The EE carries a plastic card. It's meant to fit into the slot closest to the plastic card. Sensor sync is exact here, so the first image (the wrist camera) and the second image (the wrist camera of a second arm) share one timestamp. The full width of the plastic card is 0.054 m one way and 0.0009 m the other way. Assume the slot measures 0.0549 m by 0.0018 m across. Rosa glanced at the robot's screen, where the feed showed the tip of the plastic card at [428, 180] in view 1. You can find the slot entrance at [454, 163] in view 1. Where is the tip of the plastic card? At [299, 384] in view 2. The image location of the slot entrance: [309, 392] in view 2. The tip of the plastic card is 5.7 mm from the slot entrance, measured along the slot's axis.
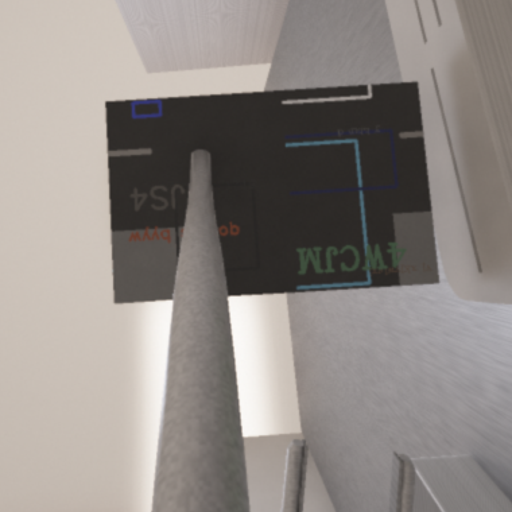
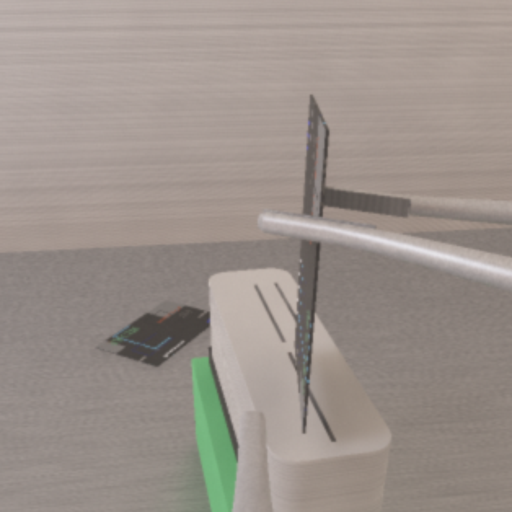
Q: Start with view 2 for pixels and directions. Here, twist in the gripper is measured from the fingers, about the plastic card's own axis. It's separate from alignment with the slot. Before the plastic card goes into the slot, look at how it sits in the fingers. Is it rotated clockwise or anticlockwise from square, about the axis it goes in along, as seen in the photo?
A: It's rotated anticlockwise from square.
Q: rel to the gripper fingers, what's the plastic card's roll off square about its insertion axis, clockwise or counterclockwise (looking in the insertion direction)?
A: counterclockwise
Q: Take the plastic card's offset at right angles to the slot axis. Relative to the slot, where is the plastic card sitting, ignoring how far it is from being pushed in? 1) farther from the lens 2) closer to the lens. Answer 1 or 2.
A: 2
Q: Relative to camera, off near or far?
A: Near
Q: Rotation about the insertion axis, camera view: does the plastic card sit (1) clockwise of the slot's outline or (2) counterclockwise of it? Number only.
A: 1
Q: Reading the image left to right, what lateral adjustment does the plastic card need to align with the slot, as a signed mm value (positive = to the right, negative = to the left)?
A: +3.5 mm
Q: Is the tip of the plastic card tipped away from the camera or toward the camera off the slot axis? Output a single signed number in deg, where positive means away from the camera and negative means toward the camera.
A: -1
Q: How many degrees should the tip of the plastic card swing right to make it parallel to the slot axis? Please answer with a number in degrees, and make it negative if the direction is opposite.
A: 1
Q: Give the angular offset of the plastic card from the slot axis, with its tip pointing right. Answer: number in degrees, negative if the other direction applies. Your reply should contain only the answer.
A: -1
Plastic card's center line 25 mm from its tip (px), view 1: [335, 186]
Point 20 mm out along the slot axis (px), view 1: [377, 169]
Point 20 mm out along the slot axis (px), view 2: [312, 341]
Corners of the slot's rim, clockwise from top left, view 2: [287, 353], [291, 352], [336, 440], [330, 440]
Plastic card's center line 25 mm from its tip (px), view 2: [304, 317]
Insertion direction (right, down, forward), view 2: [0.00, 0.85, 0.52]
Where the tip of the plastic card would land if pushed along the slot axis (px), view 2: [298, 399]
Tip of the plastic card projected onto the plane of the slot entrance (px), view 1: [449, 178]
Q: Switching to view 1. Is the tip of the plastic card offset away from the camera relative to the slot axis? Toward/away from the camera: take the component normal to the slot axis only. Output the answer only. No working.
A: Yes
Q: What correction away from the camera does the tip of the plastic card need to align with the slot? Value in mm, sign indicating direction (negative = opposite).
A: -4.0
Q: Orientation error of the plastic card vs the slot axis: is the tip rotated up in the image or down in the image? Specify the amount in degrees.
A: 1 deg down
